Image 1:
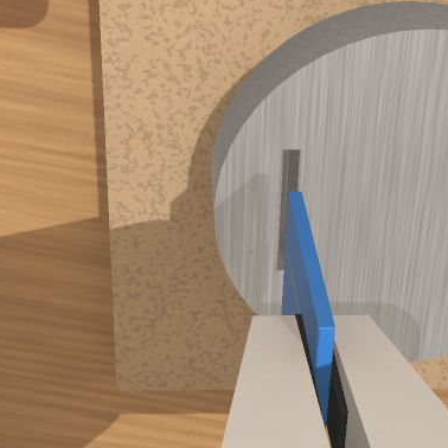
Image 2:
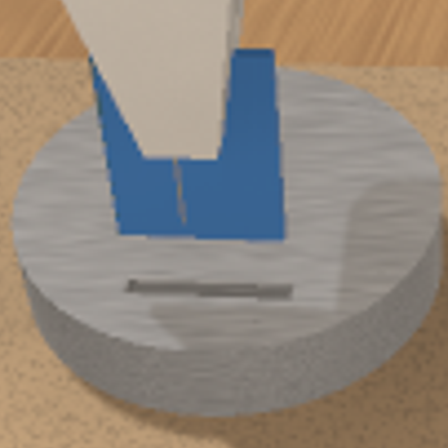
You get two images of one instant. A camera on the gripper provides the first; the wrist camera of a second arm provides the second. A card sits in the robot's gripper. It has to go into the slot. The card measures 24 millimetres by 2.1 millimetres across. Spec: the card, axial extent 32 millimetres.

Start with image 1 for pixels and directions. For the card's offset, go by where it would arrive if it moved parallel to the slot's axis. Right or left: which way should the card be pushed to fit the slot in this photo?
It should be pushed to the right.

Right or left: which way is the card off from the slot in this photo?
It's off to the left.

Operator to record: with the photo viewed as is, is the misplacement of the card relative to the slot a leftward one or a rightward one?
Leftward
